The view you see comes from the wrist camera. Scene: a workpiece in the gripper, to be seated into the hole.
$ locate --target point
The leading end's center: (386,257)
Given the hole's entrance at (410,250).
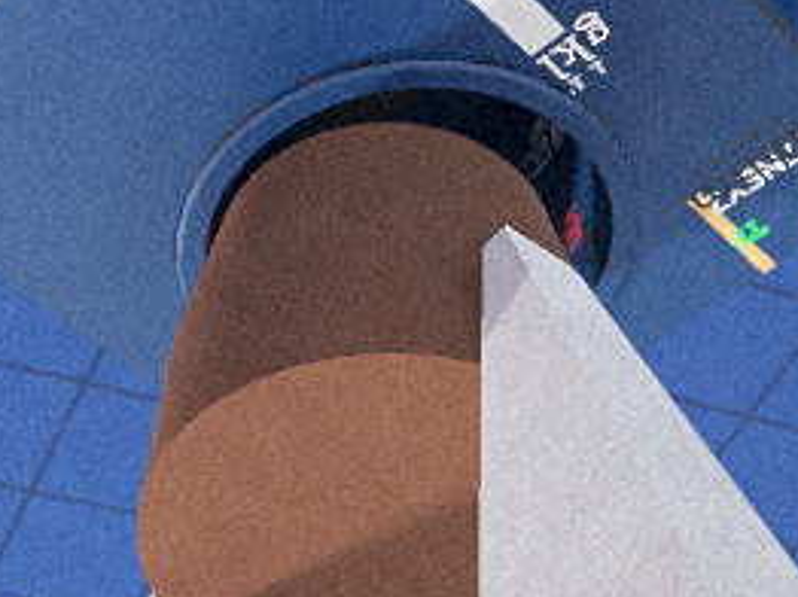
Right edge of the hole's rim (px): (613,216)

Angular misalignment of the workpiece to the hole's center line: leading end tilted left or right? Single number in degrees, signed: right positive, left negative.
5

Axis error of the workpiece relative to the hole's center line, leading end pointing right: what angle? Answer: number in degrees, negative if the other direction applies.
5
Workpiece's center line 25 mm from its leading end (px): (389,503)
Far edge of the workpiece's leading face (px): (406,378)
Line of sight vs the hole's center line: 43°

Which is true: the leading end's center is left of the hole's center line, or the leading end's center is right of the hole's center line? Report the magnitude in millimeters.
Left, 1.9 mm

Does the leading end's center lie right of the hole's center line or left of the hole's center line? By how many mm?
Left, 1.9 mm

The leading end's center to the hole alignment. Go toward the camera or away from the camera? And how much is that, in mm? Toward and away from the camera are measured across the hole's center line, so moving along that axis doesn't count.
Away, 1.1 mm

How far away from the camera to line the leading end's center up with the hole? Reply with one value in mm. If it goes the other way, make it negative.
1.1
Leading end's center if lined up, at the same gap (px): (412,263)

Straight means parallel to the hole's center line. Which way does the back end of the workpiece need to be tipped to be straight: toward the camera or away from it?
The back end needs to be tipped away from the camera.
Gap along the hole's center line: 1.5 mm
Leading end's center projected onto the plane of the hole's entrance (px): (384,244)
